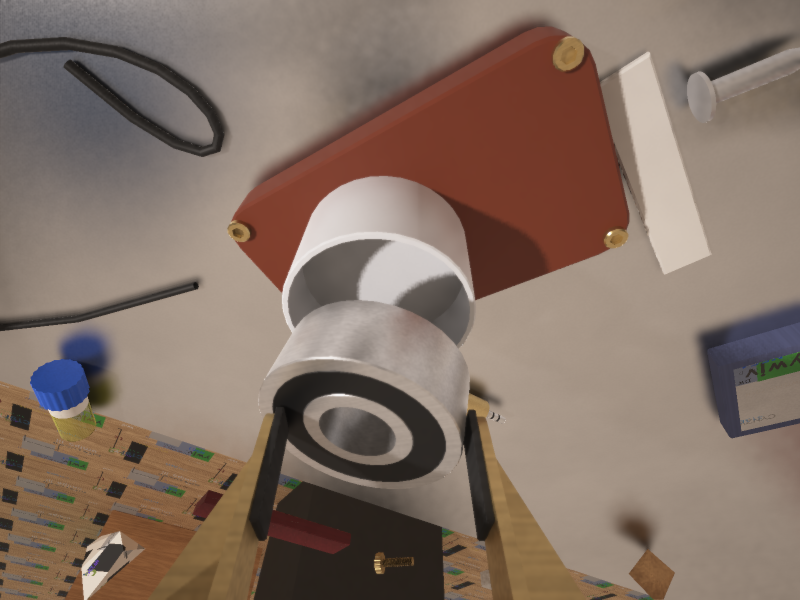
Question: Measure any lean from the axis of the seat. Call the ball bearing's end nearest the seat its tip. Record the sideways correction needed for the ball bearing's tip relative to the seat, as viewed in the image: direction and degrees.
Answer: Left, 10°
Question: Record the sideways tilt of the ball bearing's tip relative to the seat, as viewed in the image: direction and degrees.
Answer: Right, 10°
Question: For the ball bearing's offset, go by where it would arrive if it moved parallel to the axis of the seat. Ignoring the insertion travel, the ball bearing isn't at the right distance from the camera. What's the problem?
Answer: It's too far from the camera.
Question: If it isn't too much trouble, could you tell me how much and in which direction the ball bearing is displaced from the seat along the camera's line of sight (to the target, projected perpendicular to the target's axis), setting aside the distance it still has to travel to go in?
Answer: 8.2 mm away from the camera
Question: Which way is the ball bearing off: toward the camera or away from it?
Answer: Away from the camera, 8.2 mm.
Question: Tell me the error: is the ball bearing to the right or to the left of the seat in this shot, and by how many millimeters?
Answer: To the right, 1.1 millimeters
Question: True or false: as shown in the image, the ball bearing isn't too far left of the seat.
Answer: True
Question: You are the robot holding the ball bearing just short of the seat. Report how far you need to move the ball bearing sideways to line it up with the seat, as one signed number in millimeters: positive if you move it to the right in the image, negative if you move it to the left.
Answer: -1.1 mm
